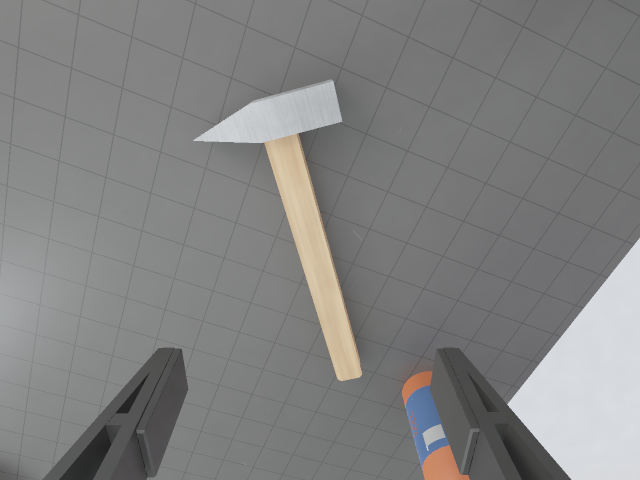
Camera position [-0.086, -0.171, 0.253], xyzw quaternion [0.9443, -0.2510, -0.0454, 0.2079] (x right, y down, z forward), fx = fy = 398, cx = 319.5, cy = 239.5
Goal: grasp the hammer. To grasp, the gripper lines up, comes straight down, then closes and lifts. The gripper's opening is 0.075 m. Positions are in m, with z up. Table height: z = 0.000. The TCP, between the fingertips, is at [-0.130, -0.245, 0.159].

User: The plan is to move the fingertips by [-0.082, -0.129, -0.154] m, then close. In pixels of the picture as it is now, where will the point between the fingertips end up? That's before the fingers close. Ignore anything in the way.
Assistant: [302, 380]

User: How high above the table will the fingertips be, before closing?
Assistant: 0.005 m

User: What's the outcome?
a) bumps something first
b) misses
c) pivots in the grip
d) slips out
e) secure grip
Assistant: b
